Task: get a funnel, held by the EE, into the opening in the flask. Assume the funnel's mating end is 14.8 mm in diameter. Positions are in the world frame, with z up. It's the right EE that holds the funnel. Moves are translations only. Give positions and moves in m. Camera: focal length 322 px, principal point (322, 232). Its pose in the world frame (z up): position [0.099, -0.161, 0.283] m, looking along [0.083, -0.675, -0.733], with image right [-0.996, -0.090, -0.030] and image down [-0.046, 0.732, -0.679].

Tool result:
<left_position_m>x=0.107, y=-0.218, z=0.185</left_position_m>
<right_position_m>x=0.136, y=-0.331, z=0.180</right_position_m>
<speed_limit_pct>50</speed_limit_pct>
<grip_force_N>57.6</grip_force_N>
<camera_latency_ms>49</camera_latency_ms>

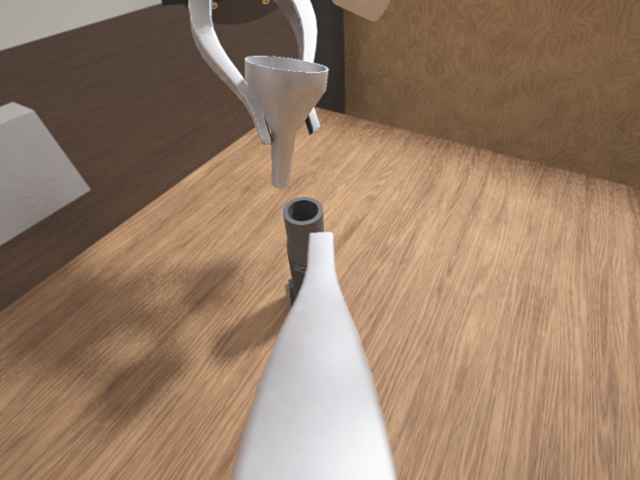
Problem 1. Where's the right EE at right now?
x=0.136, y=-0.331, z=0.180
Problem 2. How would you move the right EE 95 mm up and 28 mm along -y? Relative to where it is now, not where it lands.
x=0.000, y=-0.028, z=0.095
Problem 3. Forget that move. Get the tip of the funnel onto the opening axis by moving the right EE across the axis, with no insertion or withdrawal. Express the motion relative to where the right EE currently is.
x=-0.012, y=-0.007, z=0.000
